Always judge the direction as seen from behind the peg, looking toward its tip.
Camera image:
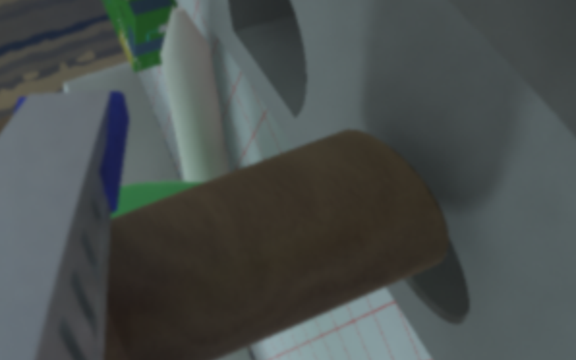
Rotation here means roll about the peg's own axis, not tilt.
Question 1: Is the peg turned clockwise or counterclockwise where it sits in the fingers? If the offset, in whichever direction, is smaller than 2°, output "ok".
Counterclockwise
